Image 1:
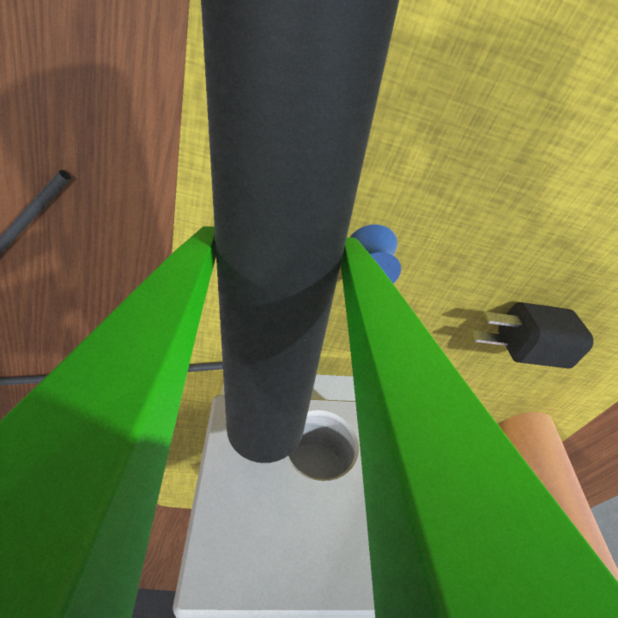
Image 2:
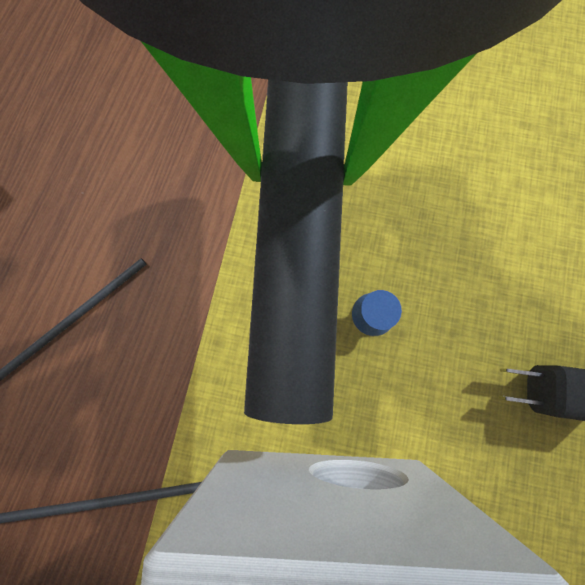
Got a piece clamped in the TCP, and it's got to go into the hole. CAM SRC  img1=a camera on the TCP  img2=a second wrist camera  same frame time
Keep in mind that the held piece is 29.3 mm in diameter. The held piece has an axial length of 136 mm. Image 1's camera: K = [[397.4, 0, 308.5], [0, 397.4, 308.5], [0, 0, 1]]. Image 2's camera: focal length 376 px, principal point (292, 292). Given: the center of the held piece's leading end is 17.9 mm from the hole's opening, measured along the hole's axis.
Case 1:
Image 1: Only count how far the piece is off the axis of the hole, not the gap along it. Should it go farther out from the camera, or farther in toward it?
Farther out from the camera, 6.8 mm.
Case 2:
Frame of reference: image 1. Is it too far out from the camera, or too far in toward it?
Too far in toward the camera, 6.8 mm.
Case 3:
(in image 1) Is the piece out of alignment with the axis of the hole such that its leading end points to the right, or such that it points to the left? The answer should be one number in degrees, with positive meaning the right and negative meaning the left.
-1
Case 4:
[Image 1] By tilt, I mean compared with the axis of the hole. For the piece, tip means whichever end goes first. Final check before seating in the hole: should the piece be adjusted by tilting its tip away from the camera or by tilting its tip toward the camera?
It should be adjusted by tilting its tip 3° toward the camera.
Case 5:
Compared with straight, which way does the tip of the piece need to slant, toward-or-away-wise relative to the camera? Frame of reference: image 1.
Toward the camera
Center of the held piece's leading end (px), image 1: (265, 425)
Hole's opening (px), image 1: (321, 443)
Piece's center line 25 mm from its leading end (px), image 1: (268, 388)
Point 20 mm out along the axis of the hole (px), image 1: (327, 416)
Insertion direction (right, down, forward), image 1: [-0.11, 0.74, 0.67]
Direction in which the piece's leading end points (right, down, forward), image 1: [-0.12, 0.70, 0.70]
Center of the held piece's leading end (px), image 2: (288, 414)
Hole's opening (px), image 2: (357, 472)
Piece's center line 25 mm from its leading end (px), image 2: (292, 338)
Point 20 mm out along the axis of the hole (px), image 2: (358, 409)
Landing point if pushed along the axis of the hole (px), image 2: (285, 472)
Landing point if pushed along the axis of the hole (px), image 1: (264, 449)
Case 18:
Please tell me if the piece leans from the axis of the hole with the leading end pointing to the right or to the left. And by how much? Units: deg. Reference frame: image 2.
1° left
